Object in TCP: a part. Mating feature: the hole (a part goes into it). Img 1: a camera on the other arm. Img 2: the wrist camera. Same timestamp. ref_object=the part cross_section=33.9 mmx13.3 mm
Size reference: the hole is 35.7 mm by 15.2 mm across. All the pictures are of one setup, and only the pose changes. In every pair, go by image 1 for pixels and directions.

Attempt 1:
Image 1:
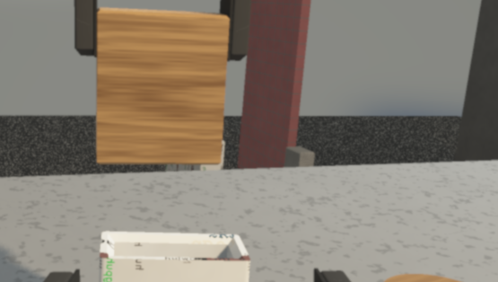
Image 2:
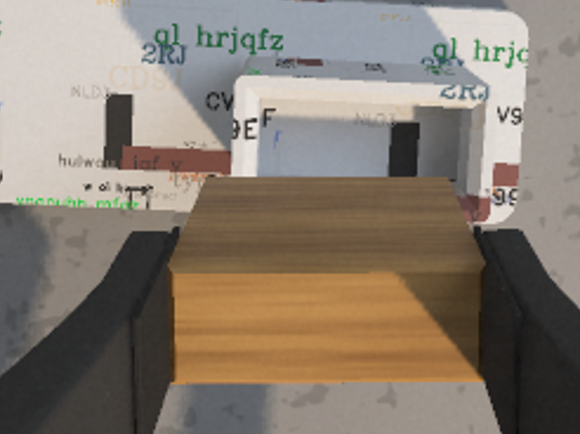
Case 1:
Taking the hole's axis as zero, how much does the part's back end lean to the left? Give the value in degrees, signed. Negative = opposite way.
1
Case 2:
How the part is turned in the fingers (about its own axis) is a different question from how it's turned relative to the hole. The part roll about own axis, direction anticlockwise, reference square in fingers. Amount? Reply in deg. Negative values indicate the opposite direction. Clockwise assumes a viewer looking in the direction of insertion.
0
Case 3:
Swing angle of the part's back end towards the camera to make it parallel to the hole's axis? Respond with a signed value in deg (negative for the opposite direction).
-2
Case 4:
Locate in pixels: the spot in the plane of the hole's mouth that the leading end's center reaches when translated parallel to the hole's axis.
(152, 251)
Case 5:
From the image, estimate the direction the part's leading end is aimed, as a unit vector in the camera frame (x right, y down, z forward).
[-0.05, 0.95, 0.30]

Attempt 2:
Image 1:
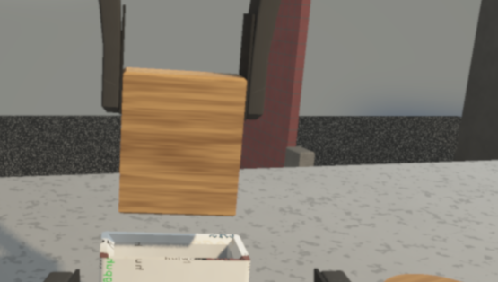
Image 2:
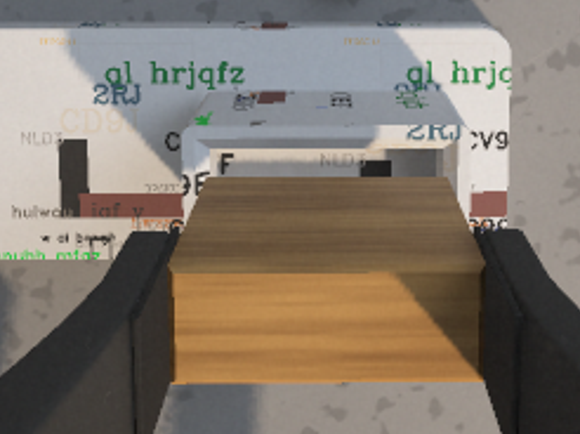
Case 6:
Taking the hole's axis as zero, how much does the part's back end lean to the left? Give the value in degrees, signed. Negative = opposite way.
0
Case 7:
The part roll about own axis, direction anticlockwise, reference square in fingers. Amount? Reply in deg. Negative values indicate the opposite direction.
0
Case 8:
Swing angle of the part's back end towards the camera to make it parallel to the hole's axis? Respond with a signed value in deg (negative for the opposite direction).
0
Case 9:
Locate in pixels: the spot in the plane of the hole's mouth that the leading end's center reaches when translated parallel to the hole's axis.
(173, 245)
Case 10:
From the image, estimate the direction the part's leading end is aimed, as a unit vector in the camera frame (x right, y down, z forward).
[-0.07, 0.96, 0.26]

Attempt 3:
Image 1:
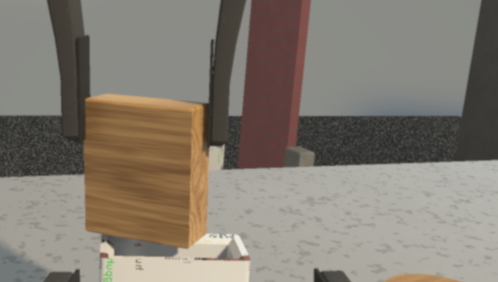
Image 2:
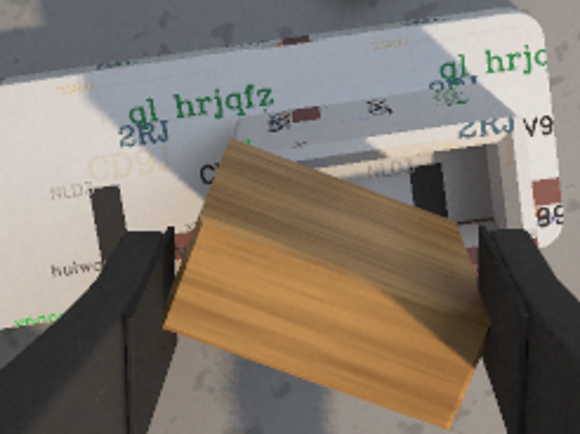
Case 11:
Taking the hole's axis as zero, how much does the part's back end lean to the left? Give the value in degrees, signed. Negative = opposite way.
2
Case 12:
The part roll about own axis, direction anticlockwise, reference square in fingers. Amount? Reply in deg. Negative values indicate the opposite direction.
-21
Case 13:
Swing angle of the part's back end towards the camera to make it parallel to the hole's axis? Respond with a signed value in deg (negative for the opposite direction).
0
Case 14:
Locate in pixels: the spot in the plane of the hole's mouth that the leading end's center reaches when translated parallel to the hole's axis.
(145, 243)
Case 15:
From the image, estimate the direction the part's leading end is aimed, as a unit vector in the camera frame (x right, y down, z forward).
[-0.03, 0.96, 0.27]

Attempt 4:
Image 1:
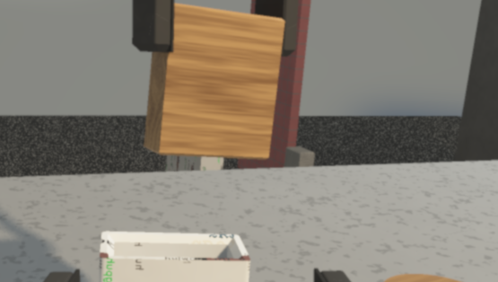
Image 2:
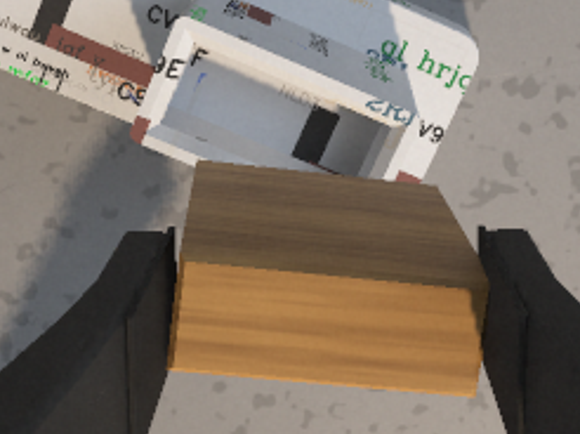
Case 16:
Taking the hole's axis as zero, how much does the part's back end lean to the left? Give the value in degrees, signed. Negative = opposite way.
-2
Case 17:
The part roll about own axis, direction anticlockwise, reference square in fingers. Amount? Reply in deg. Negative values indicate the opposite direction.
-8
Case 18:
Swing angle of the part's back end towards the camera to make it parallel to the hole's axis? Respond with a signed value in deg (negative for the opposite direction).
5
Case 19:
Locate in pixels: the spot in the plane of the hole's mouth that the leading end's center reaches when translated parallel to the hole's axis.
(199, 247)
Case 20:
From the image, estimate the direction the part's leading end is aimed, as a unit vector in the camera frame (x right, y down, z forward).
[-0.10, 0.98, 0.18]

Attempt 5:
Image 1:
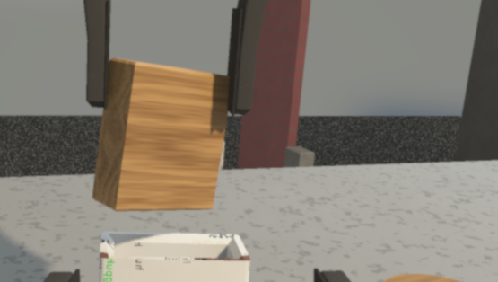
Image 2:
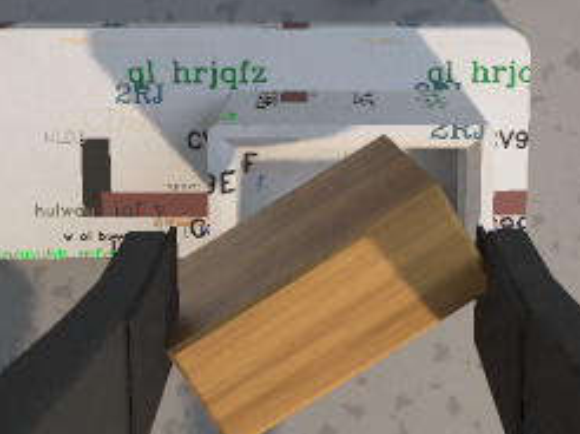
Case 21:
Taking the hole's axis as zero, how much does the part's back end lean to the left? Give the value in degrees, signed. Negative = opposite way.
-5
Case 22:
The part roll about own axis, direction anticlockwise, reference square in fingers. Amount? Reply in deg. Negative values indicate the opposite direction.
31
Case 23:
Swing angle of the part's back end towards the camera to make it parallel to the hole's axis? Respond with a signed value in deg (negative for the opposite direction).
4
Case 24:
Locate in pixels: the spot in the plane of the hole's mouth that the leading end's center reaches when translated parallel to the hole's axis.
(151, 247)
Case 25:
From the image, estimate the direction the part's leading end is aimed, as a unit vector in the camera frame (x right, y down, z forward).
[-0.16, 0.97, 0.18]

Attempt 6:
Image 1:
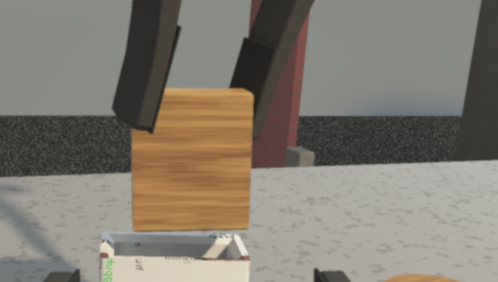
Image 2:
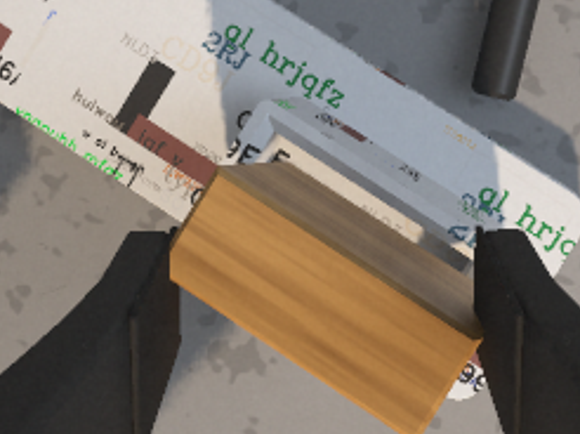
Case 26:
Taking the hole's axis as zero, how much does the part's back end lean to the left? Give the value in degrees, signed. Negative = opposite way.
3
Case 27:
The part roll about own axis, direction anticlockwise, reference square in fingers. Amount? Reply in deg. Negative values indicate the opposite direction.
-32
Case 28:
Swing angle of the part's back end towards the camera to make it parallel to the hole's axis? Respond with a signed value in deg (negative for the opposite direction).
2
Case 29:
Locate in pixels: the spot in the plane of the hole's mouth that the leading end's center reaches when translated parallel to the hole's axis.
(188, 246)
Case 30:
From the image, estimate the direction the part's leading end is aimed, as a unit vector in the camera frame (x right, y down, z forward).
[-0.02, 0.97, 0.24]
